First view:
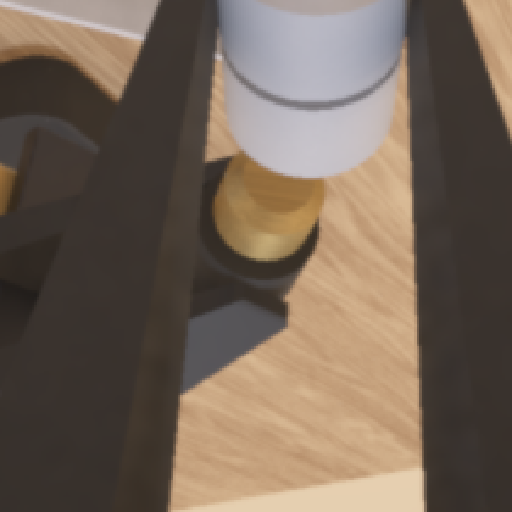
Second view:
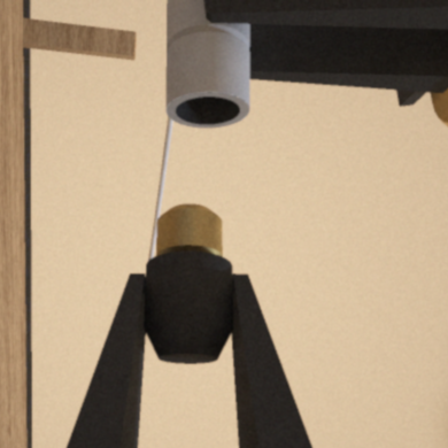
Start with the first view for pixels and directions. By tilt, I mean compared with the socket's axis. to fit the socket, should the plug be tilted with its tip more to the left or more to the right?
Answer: left
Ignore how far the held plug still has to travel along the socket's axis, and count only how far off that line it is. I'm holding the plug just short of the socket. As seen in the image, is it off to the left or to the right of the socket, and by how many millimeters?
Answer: To the left, 4.1 mm
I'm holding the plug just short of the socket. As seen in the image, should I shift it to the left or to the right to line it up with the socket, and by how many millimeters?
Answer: To the right, 4.1 mm
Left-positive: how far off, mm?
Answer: 4.1 mm
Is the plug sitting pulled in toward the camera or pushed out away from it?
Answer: Pushed out away from the camera, 4.7 mm.
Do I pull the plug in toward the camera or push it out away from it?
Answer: Pull it in toward the camera, 4.7 mm.
